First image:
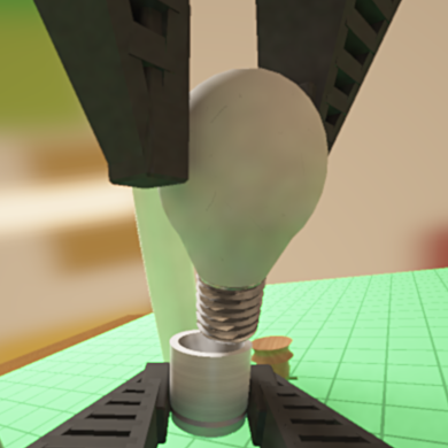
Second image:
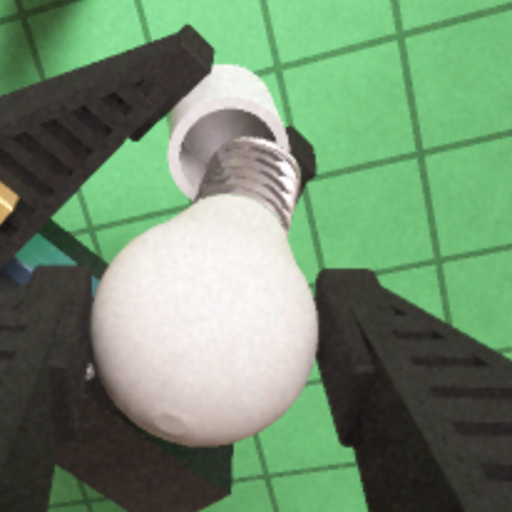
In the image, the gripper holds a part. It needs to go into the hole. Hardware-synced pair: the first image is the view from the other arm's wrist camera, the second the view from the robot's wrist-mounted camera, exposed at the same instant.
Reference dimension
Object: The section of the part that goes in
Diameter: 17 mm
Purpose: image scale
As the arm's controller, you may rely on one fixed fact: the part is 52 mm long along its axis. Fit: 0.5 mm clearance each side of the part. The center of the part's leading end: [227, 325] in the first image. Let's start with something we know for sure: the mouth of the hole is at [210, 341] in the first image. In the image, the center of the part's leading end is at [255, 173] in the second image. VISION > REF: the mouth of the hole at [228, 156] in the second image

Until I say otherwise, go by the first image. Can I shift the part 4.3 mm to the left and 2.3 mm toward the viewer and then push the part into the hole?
No. Tilt the part's tail end 22° away from the viewer, pivoting on its leading end. Then make that move, and push it straight in.
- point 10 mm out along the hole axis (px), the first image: [212, 304]
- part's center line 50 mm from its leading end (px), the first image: [245, 87]
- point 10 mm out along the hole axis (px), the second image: [232, 177]
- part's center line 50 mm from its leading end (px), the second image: [175, 407]
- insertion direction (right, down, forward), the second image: [0.03, -0.48, 0.88]
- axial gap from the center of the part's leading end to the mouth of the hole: 4.1 mm
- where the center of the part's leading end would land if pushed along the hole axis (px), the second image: [252, 164]
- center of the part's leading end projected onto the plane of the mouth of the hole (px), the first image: [226, 339]
